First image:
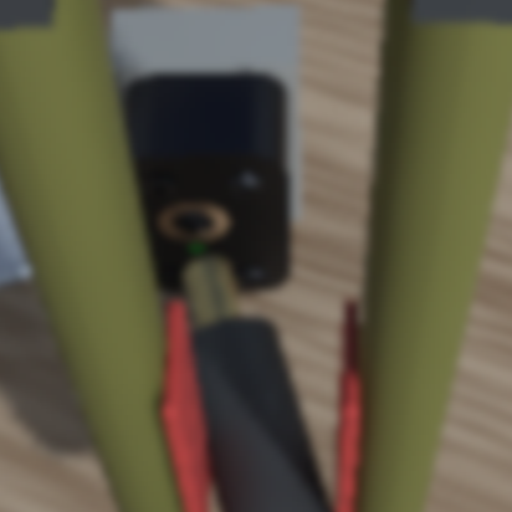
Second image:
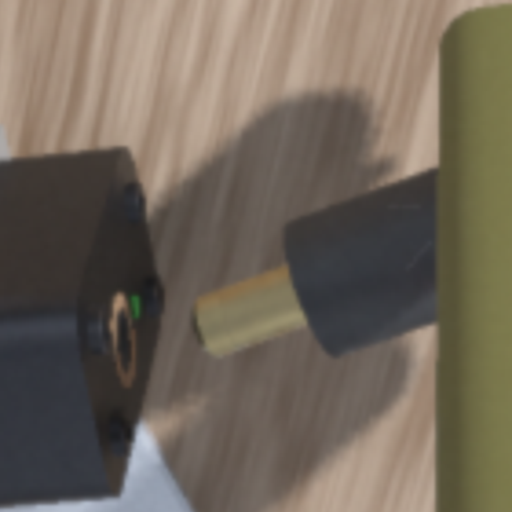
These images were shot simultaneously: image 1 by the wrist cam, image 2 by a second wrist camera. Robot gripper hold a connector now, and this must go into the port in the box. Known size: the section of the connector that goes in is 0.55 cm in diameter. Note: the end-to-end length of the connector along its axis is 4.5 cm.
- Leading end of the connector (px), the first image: (204, 265)
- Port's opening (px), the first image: (193, 222)
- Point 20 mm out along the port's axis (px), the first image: (187, 363)
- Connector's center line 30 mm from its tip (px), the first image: (268, 486)
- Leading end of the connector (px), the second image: (200, 329)
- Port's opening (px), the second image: (123, 340)
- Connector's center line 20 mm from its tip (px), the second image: (407, 254)
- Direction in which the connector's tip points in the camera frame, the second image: [-0.90, 0.38, 0.22]
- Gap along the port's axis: 8 mm
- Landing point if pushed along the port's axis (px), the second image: (115, 337)
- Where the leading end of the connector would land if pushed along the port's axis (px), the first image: (206, 211)
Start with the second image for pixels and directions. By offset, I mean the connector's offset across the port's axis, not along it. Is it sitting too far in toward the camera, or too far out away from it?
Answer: Too far in toward the camera
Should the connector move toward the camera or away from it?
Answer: away
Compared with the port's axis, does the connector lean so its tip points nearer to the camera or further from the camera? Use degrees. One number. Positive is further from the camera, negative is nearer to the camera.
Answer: +8.0
